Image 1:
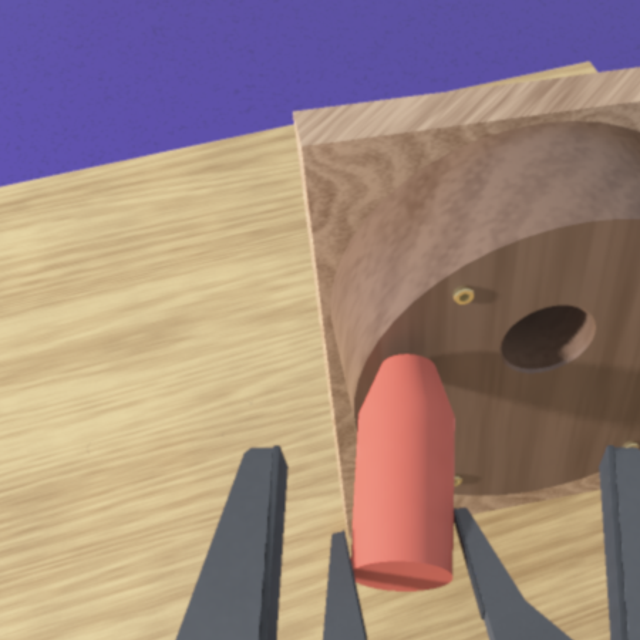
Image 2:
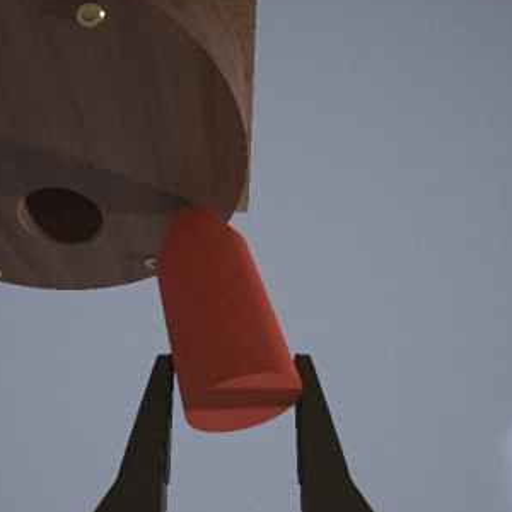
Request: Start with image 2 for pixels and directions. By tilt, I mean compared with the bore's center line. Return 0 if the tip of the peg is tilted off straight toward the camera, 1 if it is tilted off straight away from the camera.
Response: 1
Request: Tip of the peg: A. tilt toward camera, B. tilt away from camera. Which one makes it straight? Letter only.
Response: A
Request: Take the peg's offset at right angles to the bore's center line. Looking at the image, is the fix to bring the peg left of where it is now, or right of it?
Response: The fix is to bring it left.
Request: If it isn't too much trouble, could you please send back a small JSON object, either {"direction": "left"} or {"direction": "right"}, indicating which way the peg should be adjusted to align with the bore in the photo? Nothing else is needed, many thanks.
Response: {"direction": "left"}
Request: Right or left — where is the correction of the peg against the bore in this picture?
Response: Left
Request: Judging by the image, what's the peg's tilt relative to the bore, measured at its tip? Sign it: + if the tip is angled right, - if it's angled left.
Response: -9.8°
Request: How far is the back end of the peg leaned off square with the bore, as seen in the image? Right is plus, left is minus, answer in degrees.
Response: 9.8°
